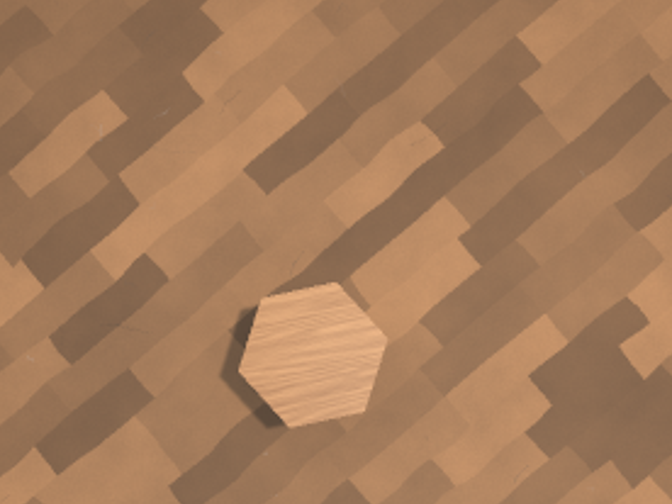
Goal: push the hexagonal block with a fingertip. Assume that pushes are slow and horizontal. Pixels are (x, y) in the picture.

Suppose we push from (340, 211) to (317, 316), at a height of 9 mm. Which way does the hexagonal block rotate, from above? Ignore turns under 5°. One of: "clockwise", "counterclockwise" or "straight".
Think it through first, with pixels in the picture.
In the picture, it goes mostly down.
The center of mass is at (309, 357).
The push's line passes through the center of mass.
Pushing down, through the center of mass, slides it with almost no turn.
Answer: straight
